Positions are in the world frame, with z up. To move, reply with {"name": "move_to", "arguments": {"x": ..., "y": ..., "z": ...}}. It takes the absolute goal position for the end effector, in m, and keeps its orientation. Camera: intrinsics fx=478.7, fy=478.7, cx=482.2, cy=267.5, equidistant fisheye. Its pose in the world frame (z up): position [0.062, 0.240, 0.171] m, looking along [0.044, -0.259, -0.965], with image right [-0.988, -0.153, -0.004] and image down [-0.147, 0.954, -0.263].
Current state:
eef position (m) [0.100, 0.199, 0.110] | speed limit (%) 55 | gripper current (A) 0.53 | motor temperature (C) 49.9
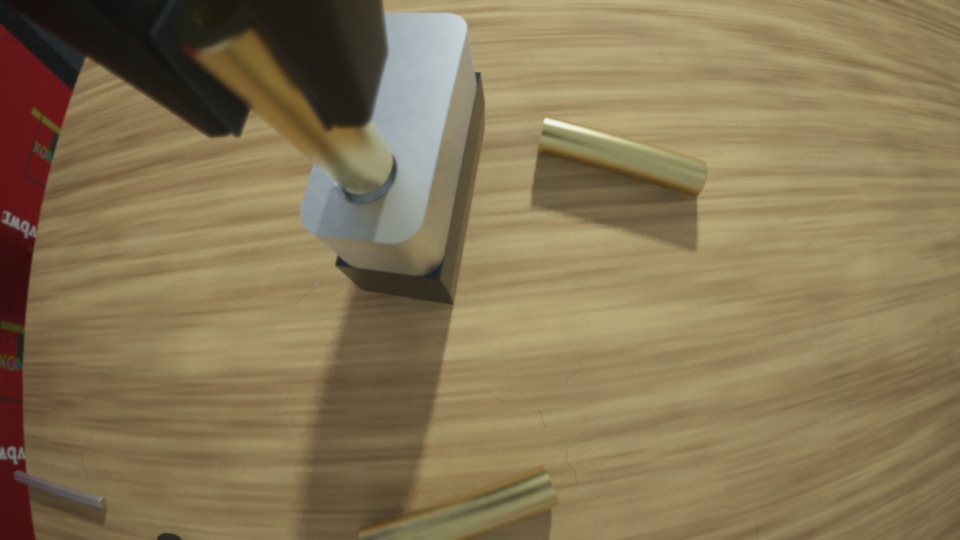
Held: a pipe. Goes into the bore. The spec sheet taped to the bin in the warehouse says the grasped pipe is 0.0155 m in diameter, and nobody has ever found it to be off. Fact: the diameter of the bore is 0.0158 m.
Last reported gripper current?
0.53 A
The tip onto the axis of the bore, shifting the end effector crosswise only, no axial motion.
{"name": "move_to", "arguments": {"x": 0.100, "y": 0.200, "z": 0.110}}
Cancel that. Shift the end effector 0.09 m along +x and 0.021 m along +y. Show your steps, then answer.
Now at [0.100, 0.199, 0.110]
Move by [0.090, 0.021, 0.000]
x: 0.100 + 0.090 = 0.190
y: 0.199 + 0.021 = 0.220
z: 0.110 + 0.000 = 0.110
So: {"name": "move_to", "arguments": {"x": 0.190, "y": 0.220, "z": 0.110}}
